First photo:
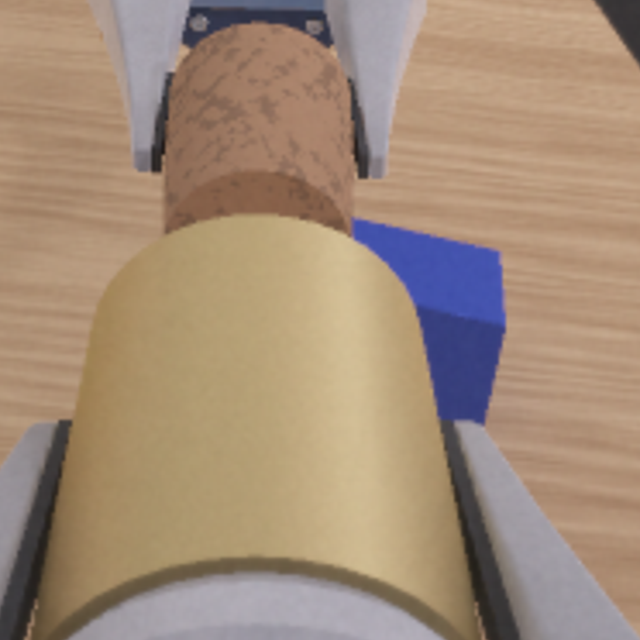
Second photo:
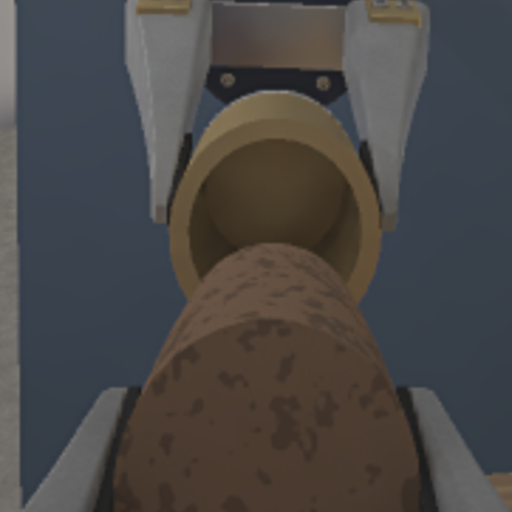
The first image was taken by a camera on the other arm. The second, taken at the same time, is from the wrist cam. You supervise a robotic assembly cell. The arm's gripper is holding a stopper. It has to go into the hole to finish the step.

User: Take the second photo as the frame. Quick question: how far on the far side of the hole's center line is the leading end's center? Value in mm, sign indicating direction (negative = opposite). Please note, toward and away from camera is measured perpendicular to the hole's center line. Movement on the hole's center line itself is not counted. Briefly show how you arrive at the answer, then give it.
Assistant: The second photo: leading end at (272,341), hole at (275,230)
The first photo: leading end at (257,248), hole at (255,350)
Let g be the gap along the axis, d the offset away from the second photo's camera, and s the offset to the right in the second photo
s ≈ -0.8 mm
In the second photo it looks 16.2 mm out along the axis: 0.28 g + 0.96 d + 0.01 s = 16.2
In the first photo it looks 13.9 mm out along the axis: 0.74 g - 0.67 d + 0.04 s = 13.9
Solving: g = 27.0 mm, d = 9.0 mm
So: 9.0
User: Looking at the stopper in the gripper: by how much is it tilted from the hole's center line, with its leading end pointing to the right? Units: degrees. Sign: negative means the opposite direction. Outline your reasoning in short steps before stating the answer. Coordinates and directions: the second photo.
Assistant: Leading end at (272,341)
30 mm back along its center line: (268,448)
If it were straight, that would be at (272,448)
The difference has a component of 3.8 px to the left
At about 7.94 px/mm, that's 3.8 / 7.94 = 0.5 mm
Its tail end leans asin(0.5 / 30) = 1° that way, so its leading end points to the right
So: 1
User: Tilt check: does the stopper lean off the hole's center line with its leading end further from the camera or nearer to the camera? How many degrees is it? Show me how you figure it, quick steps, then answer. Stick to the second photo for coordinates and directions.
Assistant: Leading end at (272,341)
30 mm back along its center line: (268,448)
If it were straight, that would be at (272,448)
The difference has a component of 0.2 px further from the camera
At about 9.0 px/mm, that's 0.2 / 9.0 = 0.0 mm
Its tail end leans asin(0.0 / 30) = 0° that way
So: 0 degrees
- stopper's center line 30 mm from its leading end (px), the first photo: (259,128)
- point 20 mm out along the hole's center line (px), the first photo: (255,234)
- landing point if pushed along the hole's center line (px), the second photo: (271,280)
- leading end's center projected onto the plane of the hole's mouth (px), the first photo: (257,404)
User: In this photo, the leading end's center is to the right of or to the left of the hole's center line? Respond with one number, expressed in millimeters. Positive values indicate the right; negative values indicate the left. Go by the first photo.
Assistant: 0.3
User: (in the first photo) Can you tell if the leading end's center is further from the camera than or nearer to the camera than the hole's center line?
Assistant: further
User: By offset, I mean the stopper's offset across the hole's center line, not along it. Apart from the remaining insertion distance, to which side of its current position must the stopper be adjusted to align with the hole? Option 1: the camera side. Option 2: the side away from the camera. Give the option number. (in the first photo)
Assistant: 1
